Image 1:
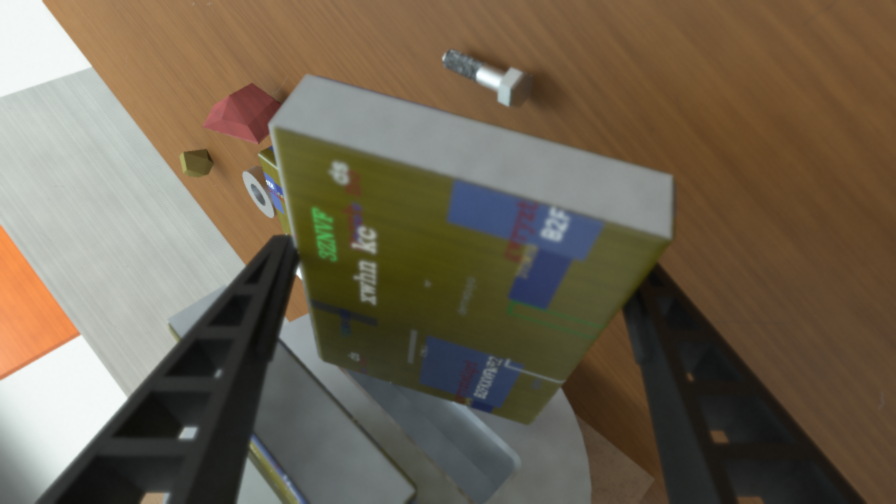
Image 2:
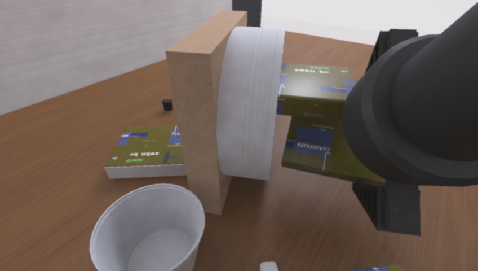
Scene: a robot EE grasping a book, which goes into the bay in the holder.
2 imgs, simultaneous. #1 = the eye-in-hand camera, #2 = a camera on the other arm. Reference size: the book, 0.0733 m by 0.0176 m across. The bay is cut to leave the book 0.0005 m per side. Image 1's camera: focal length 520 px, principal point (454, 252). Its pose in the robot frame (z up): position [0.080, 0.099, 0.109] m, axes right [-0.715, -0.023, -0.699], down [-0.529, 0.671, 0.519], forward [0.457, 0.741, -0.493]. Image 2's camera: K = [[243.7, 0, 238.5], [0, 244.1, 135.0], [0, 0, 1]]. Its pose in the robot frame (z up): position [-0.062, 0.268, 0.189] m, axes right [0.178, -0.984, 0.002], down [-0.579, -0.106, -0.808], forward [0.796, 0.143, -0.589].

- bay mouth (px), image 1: (420, 405)
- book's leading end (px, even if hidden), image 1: (431, 369)
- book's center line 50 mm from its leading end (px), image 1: (448, 291)
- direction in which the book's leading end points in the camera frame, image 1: [-0.12, 0.58, 0.81]
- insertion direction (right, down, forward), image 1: [-0.02, 0.67, 0.74]
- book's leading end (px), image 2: (289, 130)
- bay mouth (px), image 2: (275, 123)
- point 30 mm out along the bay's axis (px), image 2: (306, 126)
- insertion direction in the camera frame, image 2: [-0.98, -0.11, 0.14]
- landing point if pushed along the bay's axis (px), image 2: (274, 128)
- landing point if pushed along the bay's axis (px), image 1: (431, 390)
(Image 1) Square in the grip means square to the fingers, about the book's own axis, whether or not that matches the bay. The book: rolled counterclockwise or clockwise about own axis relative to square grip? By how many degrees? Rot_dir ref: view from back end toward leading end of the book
clockwise, 14.9°
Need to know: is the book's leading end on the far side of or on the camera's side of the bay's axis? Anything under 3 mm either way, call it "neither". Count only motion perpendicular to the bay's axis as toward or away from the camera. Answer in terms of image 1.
far side
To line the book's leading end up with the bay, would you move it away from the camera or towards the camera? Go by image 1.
towards
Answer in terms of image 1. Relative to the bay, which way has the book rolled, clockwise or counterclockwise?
counterclockwise
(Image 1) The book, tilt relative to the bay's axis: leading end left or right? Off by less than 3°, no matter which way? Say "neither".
left
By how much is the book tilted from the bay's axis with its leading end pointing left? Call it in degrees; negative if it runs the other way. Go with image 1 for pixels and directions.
5.1
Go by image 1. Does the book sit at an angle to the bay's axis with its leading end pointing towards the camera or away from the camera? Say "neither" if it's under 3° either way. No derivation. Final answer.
away
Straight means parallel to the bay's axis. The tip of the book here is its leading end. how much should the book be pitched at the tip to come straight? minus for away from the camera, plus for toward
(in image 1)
+6.8°
